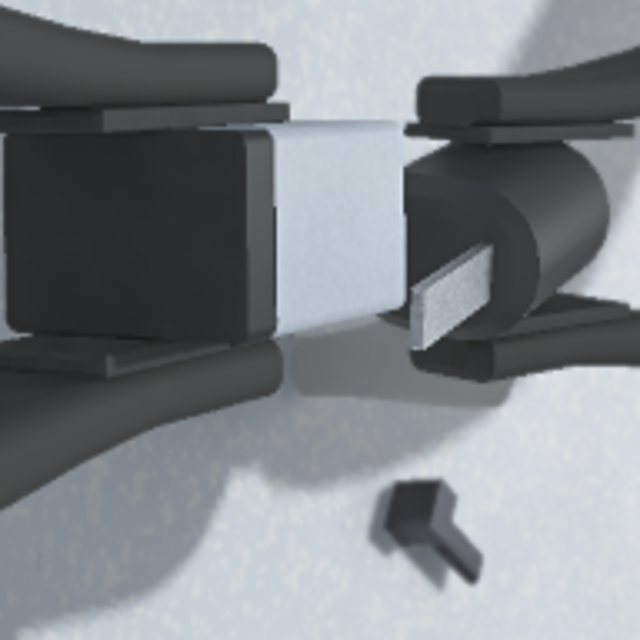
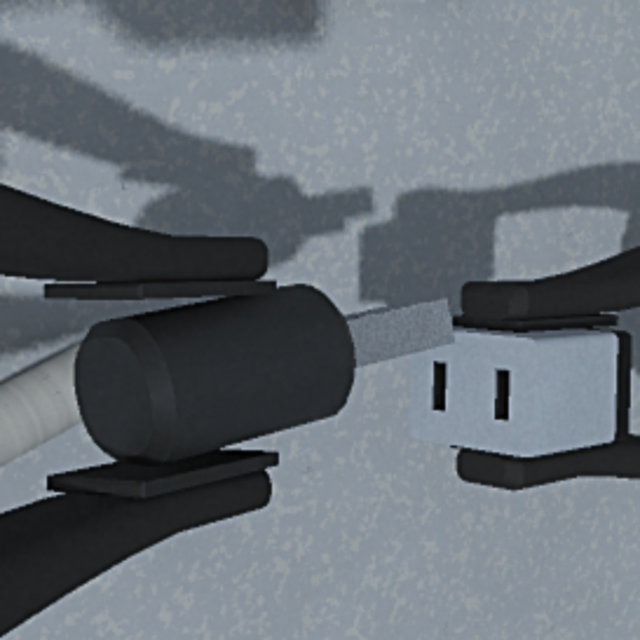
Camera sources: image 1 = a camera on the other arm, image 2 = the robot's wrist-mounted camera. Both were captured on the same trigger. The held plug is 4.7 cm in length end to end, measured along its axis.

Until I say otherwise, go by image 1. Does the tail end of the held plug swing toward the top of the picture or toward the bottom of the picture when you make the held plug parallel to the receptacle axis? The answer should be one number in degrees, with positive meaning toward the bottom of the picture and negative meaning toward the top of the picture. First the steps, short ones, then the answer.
Tip at (356, 310)
30 mm back along its center line: (470, 236)
If it were straight, that would be at (501, 277)
The difference has a component of 45.7 px toward the top of the picture
At about 8.79 px/mm, that's 45.7 / 8.79 = 5.2 mm
Its tail end leans asin(5.2 / 30) = 10° that way, so its tip points toward the bottom of the picture
So: 10
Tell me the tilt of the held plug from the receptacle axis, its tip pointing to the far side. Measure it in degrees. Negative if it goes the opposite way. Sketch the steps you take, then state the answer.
Tip at (356, 310)
30 mm back along its center line: (470, 236)
If it were straight, that would be at (501, 277)
The difference has a component of 21.3 px to the far side
At about 7.64 px/mm, that's 21.3 / 7.64 = 2.8 mm
Its tail end leans asin(2.8 / 30) = 5° that way, so its tip points to the near side
So: -5
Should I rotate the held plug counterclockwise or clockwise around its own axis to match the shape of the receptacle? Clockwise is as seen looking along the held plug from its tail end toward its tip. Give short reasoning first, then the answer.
Across its tip, its midline runs from (355, 340) to (358, 279)
Matched to the receptacle, that would run from (359, 340) to (353, 279)
So it's rolled about 8° counterclockwise
So: clockwise
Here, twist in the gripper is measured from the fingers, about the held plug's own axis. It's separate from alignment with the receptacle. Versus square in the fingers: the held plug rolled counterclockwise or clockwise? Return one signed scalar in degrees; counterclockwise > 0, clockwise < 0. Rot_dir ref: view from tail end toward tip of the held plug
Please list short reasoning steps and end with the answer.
Across its tip, its midline runs from (355, 340) to (358, 279)
Square in the fingers, that would run from (358, 340) to (355, 279)
So it's rolled about 5° counterclockwise
So: 5
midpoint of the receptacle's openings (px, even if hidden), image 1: (289, 212)
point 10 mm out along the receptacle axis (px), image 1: (347, 204)
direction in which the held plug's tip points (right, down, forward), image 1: [-0.29, 0.16, -0.94]
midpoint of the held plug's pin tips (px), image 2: (422, 323)
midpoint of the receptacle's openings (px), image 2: (470, 390)
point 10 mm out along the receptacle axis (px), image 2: (423, 396)
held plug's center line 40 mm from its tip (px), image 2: (167, 383)
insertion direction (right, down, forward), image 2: [0.61, -0.02, 0.79]
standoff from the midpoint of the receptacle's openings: 10.9 mm
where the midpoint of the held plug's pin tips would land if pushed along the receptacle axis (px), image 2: (473, 320)
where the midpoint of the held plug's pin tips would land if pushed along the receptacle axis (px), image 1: (293, 324)
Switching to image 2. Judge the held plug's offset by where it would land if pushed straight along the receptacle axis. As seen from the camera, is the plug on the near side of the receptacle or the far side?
near
